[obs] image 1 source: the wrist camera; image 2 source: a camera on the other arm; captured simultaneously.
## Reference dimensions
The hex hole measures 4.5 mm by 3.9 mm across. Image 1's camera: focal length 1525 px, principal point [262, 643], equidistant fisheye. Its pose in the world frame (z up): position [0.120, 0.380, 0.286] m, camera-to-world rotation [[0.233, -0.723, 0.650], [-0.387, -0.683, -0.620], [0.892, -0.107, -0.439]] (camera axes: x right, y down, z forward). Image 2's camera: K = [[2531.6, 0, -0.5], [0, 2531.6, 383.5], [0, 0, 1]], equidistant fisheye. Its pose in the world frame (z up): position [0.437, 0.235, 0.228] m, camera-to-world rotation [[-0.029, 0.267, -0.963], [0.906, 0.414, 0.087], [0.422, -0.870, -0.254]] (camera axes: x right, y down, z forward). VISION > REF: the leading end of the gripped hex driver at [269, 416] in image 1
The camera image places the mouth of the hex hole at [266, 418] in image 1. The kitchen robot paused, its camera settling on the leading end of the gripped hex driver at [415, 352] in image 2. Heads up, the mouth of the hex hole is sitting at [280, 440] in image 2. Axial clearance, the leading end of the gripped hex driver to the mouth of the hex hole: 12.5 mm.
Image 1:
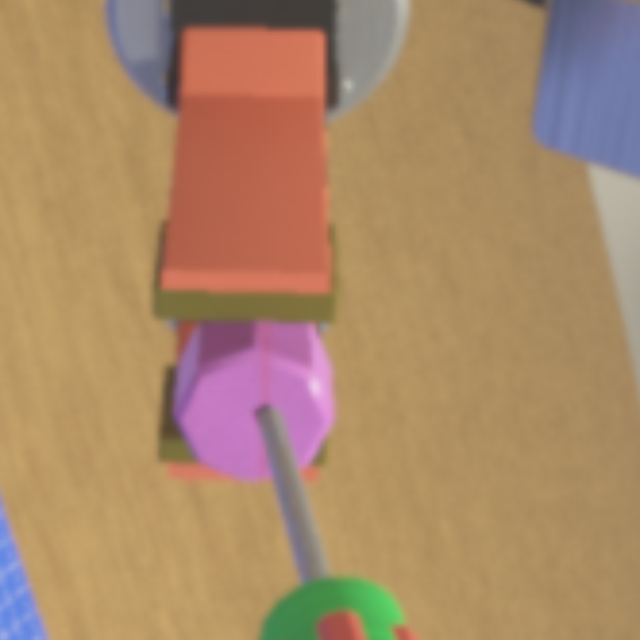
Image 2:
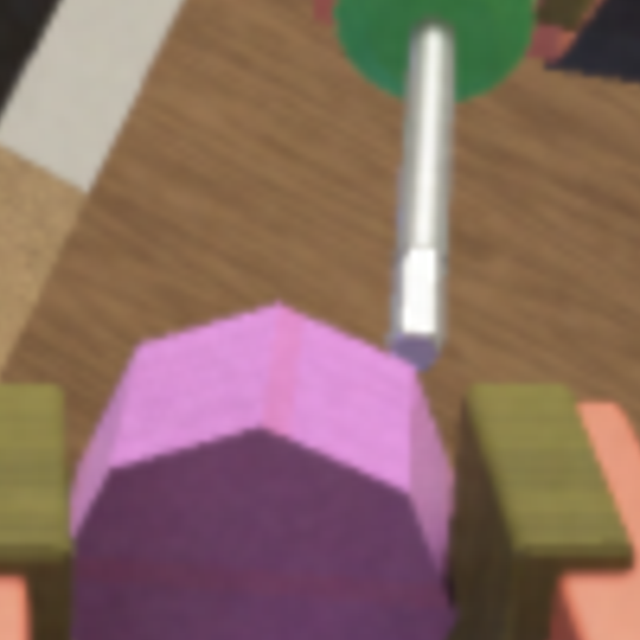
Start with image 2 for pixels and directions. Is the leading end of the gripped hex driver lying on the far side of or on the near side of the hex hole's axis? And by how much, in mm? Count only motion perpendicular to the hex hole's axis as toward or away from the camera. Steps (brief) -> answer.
Image 2: leading end at [415, 352], hex hole at [280, 440]
Image 1: leading end at [269, 416], hex hole at [266, 418]
Let g be the gap along the axis, d the offset away from image 2's camera, and s the offset to the right in image 2
s ≈ 8.2 mm
In image 2 it looks 6.9 mm out along the axis: 0.49 g - 0.87 d + 0.05 s = 6.9
In image 1 it looks 0.5 mm across the axis (right is positive): -1.0 d + 0.01 s = 0.5
Solving: g = 12.5 mm, d = -0.4 mm
Answer: near side, 0.4 mm
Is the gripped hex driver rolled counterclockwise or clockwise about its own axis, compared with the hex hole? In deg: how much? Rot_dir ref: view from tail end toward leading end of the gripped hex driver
Unclear from this view: probably between 15 degrees clockwise and 14 degrees counterclockwise. A closer look or another angle would help.
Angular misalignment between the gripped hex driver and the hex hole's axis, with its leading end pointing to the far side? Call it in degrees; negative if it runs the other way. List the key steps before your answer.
Leading end at [415, 352]
30 mm back along its center line: [428, 120]
If it were straight, that would be at [419, 173]
The difference has a component of 55.5 px to the near side
At about 12.12 px/mm, that's 55.5 / 12.12 = 4.6 mm
Its tail end leans asin(4.6 / 30) = 9° that way, so its leading end points to the far side
Answer: 9
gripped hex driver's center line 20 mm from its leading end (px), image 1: [293, 500]
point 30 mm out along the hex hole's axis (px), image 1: [264, 542]
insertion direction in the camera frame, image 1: [0.01, -0.65, 0.76]
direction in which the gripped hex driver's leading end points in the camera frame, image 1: [-0.14, -0.64, 0.75]
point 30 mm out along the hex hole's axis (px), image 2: [305, 238]
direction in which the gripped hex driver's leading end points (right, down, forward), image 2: [-0.17, 0.60, -0.78]
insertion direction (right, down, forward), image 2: [-0.16, 0.47, -0.87]
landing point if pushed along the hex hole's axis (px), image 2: [412, 445]
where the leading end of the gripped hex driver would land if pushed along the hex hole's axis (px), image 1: [270, 370]
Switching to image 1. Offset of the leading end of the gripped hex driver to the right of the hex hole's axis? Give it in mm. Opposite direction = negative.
0.5
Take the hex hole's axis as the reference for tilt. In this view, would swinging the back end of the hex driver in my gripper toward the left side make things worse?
No
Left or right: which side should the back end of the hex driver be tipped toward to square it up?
Left
